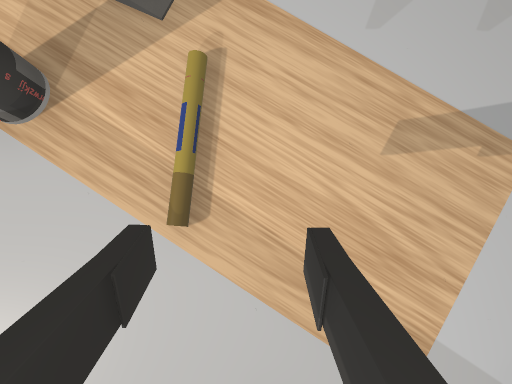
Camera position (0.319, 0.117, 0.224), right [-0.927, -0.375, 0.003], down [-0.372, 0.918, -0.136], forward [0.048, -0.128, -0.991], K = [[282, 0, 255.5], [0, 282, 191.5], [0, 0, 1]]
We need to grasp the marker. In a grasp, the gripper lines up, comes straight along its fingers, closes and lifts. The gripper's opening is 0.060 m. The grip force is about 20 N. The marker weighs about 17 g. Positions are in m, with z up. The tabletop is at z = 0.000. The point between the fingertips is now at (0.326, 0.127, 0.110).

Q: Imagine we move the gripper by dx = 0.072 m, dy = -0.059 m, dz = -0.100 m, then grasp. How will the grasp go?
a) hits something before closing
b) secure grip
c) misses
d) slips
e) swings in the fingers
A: b
